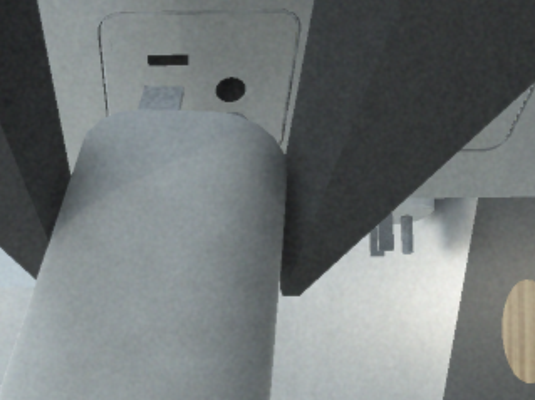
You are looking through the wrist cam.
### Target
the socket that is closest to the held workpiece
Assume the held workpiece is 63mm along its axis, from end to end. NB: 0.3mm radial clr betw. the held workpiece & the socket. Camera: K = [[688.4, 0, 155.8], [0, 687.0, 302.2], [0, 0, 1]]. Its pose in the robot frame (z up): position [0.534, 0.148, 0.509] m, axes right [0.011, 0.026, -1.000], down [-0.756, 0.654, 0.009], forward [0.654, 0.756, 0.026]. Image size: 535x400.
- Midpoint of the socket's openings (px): (197,90)
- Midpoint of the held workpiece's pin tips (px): (198,120)
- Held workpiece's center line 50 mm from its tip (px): (147,383)
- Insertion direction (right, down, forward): [0.01, -0.82, 0.57]
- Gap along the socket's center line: 1.07 cm
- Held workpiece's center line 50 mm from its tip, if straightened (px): (209,387)
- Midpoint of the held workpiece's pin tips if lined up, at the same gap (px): (199,131)
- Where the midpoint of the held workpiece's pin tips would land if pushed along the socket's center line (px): (197,80)
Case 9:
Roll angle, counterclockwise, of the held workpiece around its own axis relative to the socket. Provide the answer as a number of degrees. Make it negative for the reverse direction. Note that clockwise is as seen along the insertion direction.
5
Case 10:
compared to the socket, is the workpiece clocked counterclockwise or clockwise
counterclockwise
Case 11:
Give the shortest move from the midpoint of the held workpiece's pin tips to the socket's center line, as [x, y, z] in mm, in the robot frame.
[0.2, 2.2, -0.1]
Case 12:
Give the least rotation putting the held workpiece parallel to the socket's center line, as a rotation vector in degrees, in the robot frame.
[-1, -9, 0]
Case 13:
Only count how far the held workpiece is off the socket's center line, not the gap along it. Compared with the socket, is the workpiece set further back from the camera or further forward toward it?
Further forward
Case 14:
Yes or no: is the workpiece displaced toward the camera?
Yes
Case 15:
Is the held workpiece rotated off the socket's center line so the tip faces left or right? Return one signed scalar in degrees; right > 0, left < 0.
9
